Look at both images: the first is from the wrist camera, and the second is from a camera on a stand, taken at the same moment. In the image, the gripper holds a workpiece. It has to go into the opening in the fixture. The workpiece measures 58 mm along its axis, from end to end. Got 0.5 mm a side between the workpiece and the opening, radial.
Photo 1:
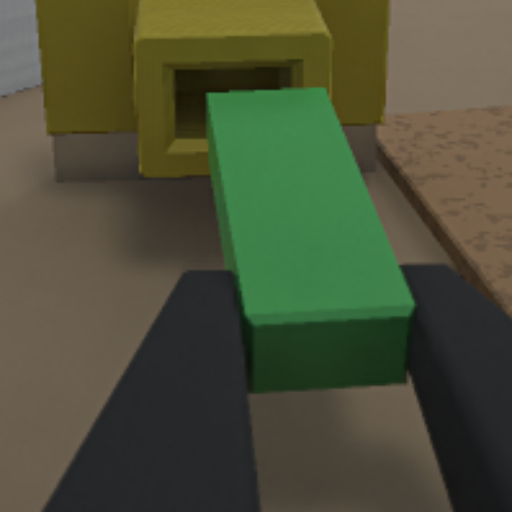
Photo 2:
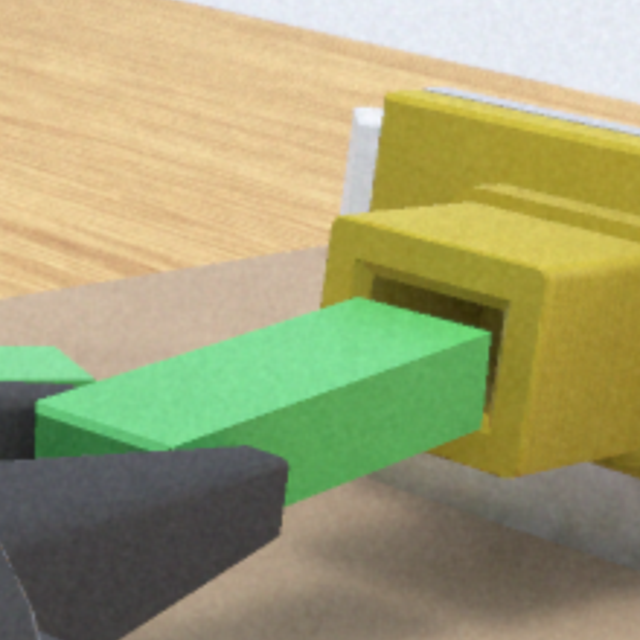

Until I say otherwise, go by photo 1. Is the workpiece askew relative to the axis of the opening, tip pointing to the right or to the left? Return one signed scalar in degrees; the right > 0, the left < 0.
-2
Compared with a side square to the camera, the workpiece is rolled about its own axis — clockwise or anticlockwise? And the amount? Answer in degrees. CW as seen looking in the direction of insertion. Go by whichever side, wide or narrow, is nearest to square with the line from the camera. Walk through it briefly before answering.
Across its tip, its midline runs from [212, 122] to [317, 117]
Square to the camera, that would run from [213, 133] to [316, 105]
So it's rolled about 14° clockwise
Answer: 14° clockwise
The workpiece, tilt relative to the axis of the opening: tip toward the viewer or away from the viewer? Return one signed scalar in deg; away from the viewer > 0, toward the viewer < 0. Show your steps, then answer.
If it were straight, the workpiece would be seen about 22° from end-on
It's seen about 29° from end-on
Its back end leans 29 - 22 = 7° away from the viewer, so its tip points toward the viewer
Answer: -7
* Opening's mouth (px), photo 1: [233, 107]
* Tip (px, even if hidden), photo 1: [264, 119]
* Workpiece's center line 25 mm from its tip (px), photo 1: [287, 200]
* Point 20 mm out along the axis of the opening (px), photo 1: [240, 154]
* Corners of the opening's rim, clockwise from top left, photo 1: [173, 73], [293, 69], [292, 139], [175, 143]
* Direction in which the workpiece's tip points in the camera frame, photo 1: [-0.06, -0.46, 0.88]
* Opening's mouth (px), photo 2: [421, 345]
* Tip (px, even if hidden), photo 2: [423, 360]
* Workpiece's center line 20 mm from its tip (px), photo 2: [320, 397]
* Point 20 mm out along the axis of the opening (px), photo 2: [316, 361]
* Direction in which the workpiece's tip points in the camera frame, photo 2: [0.69, -0.29, 0.67]
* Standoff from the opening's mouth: 5.9 mm
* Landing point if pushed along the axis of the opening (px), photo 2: [452, 355]
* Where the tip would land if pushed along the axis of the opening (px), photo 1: [262, 107]
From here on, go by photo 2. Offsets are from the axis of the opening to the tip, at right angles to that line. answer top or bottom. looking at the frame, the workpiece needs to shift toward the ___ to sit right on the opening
top
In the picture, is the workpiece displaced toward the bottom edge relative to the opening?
Yes
